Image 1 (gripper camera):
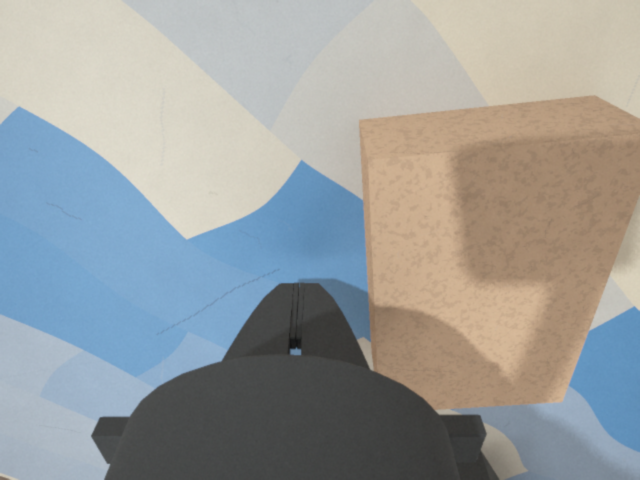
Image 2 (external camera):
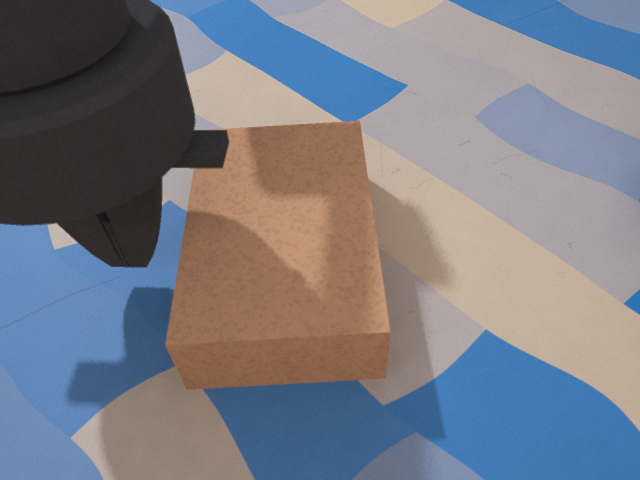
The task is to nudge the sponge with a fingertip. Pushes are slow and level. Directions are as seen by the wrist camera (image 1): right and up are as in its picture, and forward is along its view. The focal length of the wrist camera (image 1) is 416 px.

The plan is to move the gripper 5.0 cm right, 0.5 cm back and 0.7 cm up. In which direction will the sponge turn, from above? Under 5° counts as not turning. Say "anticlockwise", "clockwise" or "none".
none

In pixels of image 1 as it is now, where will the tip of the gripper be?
(437, 270)

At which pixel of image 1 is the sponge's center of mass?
(471, 276)

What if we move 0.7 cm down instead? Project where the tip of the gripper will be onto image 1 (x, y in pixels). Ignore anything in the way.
(299, 306)

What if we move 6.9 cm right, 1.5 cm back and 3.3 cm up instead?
(503, 194)

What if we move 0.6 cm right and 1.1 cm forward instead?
(314, 284)

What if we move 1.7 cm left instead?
(253, 287)

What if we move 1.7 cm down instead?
(299, 333)
